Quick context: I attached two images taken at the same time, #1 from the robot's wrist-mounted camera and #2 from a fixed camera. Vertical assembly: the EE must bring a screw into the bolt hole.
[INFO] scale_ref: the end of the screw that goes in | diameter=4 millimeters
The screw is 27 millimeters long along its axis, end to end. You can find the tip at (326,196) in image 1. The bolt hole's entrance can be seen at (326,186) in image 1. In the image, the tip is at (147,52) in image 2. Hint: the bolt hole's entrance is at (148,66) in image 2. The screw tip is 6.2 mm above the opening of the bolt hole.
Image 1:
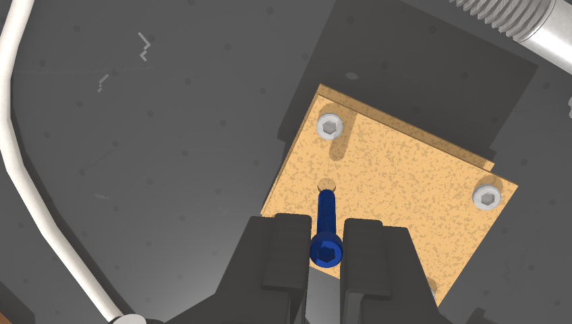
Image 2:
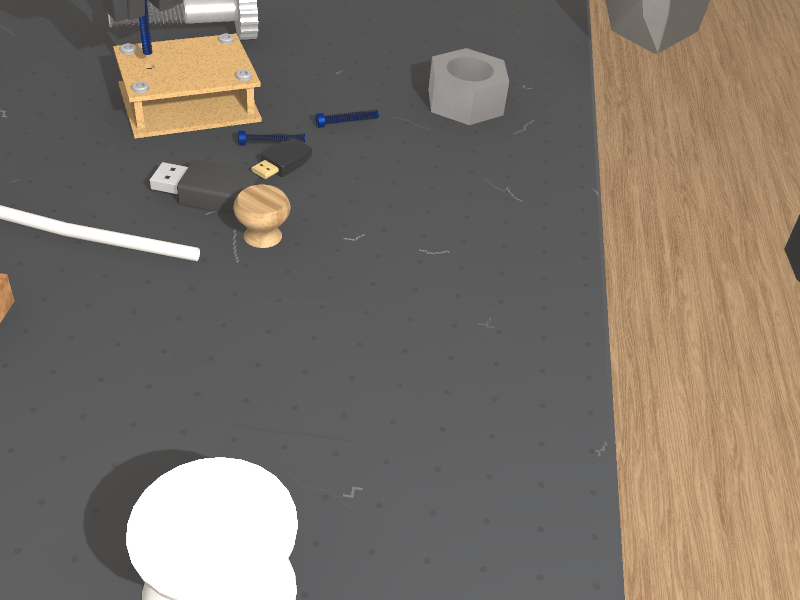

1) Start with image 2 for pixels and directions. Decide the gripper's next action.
It's lined up and straight, so slide it straight in.
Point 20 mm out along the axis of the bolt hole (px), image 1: (325,221)
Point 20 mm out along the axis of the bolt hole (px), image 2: (143,21)
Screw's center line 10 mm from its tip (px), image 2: (145,30)
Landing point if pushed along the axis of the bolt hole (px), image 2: (149,66)
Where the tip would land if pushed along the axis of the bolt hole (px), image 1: (326,187)
